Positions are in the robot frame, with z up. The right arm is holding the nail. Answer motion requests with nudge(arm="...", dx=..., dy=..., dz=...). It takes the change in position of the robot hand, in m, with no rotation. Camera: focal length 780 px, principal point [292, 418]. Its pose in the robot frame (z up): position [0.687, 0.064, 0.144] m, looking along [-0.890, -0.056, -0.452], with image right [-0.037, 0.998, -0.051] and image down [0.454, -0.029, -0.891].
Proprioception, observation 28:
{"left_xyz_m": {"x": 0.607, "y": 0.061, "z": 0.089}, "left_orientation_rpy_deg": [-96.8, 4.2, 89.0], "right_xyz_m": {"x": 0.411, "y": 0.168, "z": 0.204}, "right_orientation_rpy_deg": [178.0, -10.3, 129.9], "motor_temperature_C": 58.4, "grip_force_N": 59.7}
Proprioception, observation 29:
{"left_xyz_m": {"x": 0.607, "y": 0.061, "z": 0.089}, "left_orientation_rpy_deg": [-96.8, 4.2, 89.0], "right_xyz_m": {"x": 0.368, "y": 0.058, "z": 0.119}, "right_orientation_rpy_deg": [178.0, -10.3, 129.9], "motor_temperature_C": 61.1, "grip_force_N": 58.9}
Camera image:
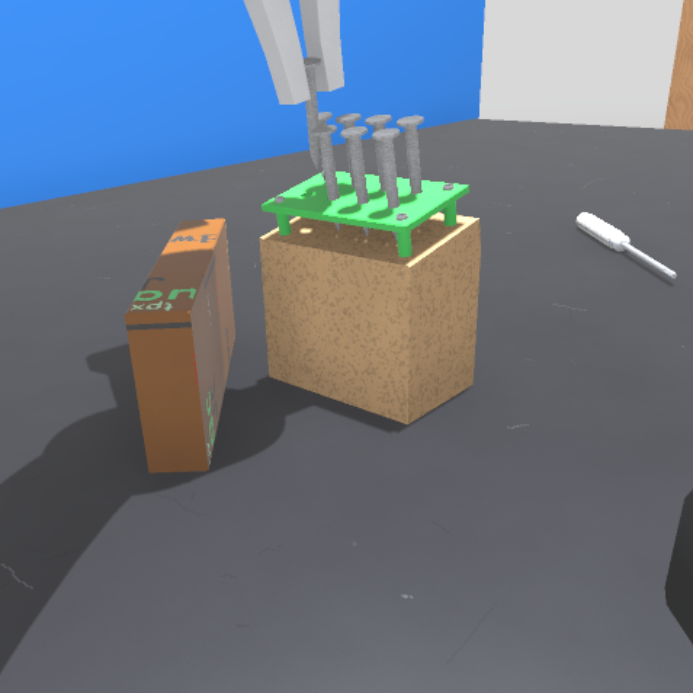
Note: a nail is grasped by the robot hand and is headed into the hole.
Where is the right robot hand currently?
{"x": 0.368, "y": 0.058, "z": 0.119}

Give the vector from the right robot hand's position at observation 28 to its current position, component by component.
{"x": -0.043, "y": -0.110, "z": -0.085}
